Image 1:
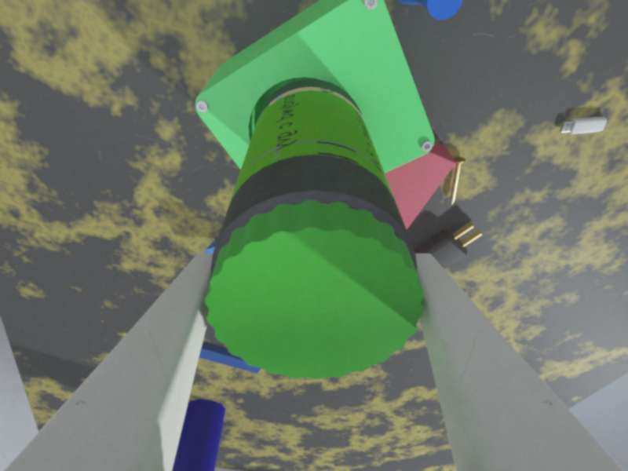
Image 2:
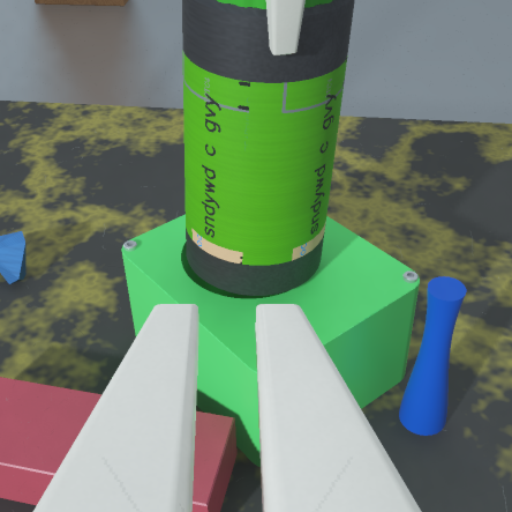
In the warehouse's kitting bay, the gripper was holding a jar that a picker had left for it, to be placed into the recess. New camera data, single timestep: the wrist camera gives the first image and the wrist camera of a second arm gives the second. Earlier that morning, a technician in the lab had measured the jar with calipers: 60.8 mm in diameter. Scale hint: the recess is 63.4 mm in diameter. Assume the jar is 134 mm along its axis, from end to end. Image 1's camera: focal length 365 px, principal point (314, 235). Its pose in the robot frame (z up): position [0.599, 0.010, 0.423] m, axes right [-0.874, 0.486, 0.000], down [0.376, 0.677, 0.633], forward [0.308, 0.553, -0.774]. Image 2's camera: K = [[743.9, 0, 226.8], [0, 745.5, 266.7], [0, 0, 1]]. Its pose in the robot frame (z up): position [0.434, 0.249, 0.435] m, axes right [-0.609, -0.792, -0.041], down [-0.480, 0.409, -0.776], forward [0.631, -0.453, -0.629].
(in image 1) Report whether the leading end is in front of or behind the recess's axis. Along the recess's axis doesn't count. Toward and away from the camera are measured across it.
in front

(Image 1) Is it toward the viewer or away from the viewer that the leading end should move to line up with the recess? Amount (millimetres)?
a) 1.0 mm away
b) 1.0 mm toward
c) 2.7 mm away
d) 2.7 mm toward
a
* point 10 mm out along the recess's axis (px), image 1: (303, 142)
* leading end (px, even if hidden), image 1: (310, 135)
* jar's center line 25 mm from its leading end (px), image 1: (311, 152)

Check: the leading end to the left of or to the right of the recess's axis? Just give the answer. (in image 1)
right

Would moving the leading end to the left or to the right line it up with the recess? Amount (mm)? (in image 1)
left, 3.6 mm
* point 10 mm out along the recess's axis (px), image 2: (249, 235)
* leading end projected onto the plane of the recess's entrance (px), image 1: (310, 133)
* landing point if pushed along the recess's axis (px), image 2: (253, 257)
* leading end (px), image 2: (253, 254)

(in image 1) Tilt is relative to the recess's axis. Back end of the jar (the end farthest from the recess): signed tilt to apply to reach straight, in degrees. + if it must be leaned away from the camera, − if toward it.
3.5°

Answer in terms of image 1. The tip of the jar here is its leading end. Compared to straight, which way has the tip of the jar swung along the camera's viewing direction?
Away from the camera
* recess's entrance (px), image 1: (304, 135)
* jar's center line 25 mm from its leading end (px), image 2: (255, 208)
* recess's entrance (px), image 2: (250, 252)
